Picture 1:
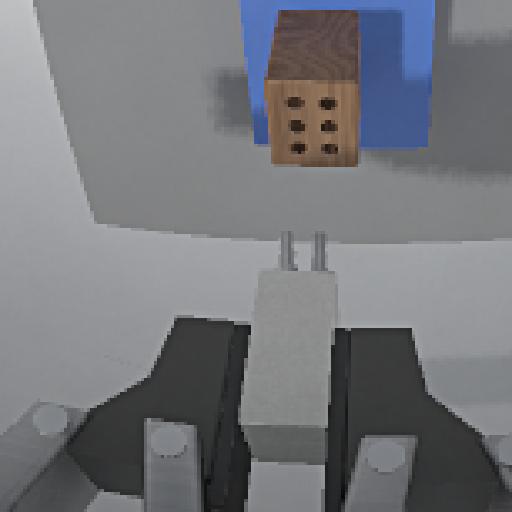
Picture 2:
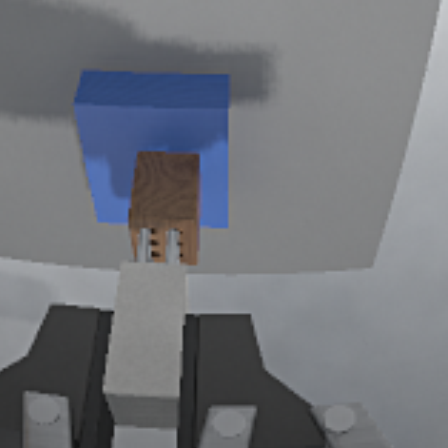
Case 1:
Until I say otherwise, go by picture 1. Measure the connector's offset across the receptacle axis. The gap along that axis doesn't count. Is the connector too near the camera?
No

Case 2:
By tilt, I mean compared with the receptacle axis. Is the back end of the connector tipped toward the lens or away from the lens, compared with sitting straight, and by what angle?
Away from the lens, 3°
